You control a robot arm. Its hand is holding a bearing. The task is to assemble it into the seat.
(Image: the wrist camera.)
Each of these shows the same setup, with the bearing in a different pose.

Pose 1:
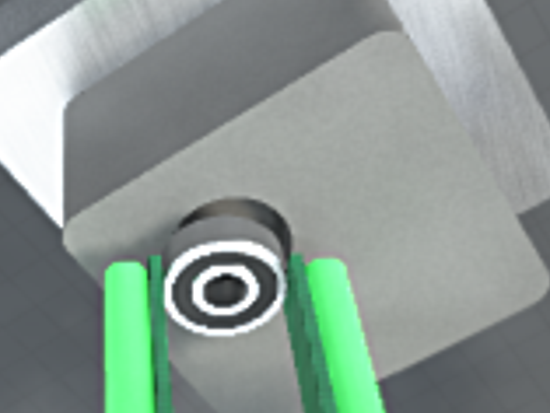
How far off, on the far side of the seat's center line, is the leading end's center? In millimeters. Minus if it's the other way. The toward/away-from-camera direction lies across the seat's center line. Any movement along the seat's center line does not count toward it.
0
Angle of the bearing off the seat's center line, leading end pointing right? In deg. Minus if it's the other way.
2
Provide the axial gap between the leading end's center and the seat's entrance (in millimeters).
3 mm

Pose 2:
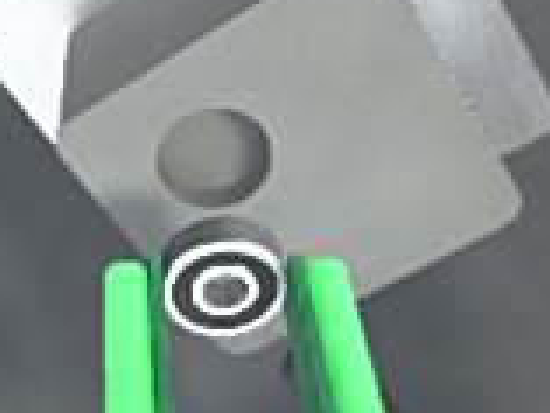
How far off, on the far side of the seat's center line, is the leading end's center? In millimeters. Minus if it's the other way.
6
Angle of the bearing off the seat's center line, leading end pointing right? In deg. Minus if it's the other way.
0
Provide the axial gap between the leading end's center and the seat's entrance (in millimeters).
18 mm

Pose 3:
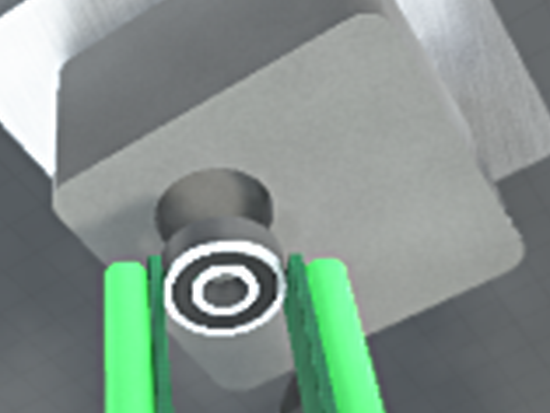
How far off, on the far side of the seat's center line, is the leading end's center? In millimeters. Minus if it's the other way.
0
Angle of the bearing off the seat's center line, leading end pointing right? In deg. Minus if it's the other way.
0
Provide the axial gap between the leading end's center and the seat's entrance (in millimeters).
10 mm

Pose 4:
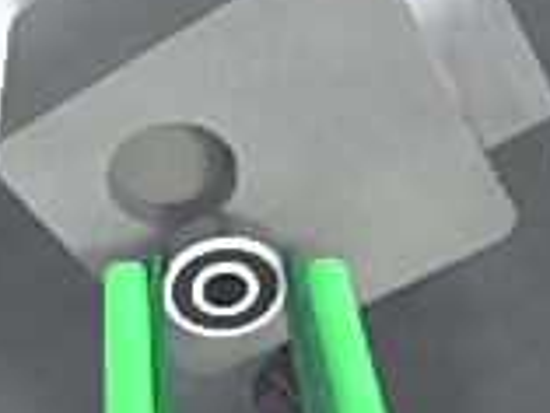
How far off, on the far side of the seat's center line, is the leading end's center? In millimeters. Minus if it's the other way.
14
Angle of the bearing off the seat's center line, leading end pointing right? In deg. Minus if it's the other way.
0
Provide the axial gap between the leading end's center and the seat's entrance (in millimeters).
2 mm

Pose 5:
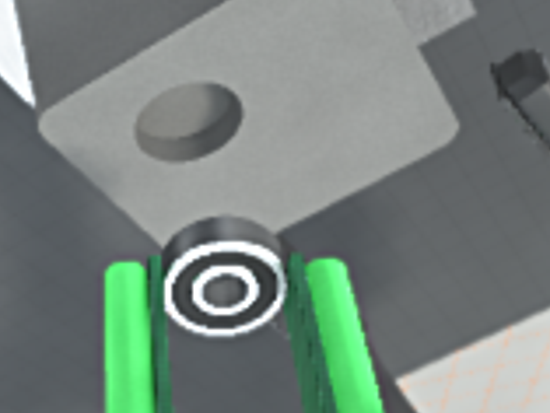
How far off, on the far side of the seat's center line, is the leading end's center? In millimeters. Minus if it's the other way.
-1
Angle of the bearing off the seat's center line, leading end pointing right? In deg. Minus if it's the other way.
6
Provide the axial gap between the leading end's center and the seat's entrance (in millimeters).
28 mm
